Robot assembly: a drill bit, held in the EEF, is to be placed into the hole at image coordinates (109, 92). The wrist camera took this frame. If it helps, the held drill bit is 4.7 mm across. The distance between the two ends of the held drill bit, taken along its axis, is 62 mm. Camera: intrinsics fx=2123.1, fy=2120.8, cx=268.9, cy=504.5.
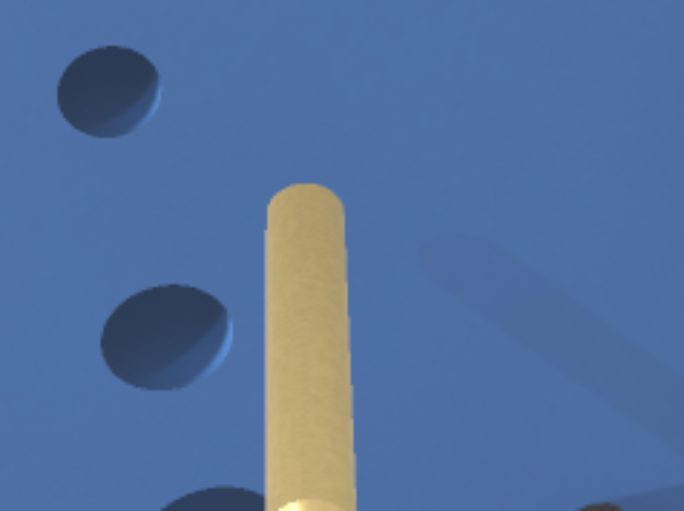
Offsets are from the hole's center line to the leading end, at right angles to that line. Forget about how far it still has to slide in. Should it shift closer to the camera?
Yes

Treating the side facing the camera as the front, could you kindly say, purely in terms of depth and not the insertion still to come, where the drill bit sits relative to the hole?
Behind it
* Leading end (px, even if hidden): (305, 210)
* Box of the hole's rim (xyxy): [57, 46, 161, 137]
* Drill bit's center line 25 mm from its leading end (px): (311, 497)
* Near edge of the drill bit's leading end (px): (299, 185)
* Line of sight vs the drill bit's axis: 36.3 deg
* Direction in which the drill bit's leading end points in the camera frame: [0.00, -0.70, 0.72]
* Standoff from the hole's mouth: 6.4 mm
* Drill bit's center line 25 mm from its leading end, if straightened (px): (397, 482)
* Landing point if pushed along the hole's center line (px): (285, 152)
